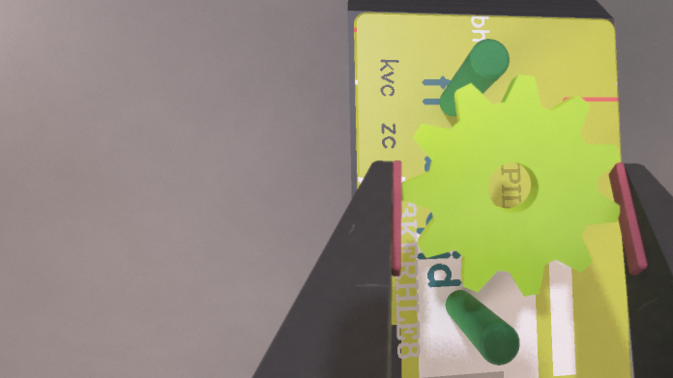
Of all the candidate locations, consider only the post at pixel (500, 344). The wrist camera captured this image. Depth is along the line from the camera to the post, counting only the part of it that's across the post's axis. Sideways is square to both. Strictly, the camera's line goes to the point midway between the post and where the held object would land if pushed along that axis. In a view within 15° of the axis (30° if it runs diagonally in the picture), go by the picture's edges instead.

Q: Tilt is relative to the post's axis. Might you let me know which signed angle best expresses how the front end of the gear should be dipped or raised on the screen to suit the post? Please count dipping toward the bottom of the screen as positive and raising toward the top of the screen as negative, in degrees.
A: +9°
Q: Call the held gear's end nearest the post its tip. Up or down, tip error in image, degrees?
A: Up 9°
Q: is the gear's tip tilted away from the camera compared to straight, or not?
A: yes
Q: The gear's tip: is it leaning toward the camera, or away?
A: away
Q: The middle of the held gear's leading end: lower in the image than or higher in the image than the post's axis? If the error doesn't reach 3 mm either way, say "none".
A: higher
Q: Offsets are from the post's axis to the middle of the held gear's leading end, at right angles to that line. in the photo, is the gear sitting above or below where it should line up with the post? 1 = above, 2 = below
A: 1
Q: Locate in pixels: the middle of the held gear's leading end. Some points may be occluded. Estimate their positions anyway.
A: [507, 184]
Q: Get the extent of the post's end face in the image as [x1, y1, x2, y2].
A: [483, 327, 517, 362]
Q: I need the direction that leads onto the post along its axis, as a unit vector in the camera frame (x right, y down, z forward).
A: [-0.16, 0.05, 0.99]
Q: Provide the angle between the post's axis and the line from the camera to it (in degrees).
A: 20°
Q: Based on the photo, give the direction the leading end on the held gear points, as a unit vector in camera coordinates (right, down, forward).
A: [-0.05, -0.08, 1.00]
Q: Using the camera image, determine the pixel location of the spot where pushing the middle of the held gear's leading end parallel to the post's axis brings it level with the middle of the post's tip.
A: [501, 185]
